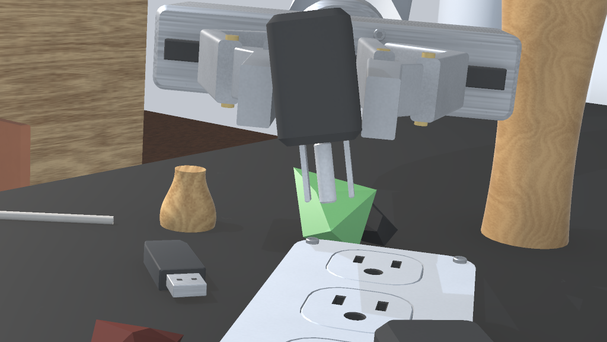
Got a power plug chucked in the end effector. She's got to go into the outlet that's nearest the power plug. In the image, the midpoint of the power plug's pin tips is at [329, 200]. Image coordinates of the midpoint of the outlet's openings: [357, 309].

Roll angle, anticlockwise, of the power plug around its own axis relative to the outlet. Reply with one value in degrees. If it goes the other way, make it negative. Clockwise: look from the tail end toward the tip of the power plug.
7.4

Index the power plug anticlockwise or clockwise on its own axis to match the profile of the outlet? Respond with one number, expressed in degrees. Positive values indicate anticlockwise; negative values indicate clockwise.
-7.4

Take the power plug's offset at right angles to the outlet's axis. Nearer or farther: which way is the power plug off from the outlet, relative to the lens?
Farther

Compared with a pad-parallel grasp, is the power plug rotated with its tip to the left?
no

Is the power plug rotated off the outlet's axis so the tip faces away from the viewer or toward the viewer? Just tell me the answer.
toward

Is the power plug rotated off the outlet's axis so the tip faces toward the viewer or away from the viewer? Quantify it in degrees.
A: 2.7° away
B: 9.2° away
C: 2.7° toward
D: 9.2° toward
D
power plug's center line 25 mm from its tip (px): [320, 112]
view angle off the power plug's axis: 85.5°
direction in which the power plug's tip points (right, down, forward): [0.10, 0.99, 0.04]
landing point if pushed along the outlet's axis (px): [321, 301]
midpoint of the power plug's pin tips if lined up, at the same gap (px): [367, 207]
